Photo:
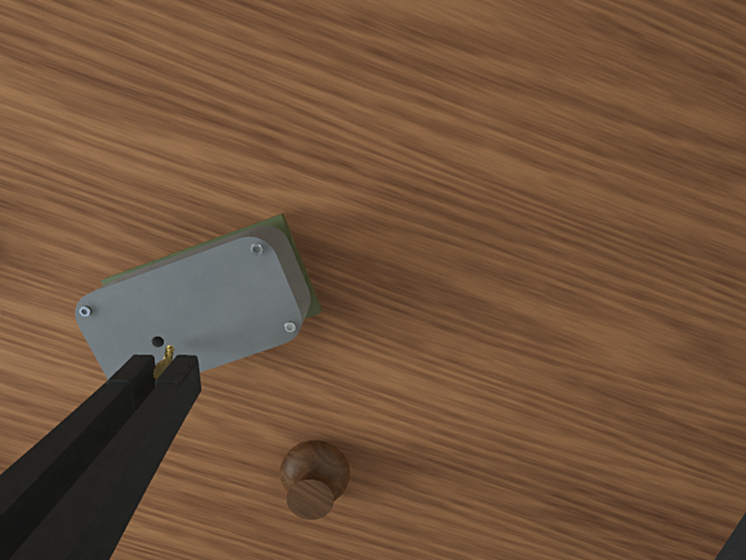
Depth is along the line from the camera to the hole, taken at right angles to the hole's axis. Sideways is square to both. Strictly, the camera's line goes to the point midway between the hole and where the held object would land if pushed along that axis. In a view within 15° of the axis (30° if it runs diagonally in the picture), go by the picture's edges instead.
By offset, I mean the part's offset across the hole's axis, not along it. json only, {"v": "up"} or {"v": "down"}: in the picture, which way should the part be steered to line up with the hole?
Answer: {"v": "up"}
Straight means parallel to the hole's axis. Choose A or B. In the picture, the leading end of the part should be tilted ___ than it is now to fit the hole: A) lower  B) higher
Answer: A
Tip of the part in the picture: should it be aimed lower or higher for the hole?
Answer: lower
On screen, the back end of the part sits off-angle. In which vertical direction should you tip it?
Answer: Up
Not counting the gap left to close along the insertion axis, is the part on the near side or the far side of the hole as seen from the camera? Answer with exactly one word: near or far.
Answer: near
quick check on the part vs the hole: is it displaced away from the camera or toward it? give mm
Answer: toward the camera, 2.9 mm
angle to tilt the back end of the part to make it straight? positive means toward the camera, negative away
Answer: -13°
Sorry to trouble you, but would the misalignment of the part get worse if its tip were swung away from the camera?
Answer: Yes
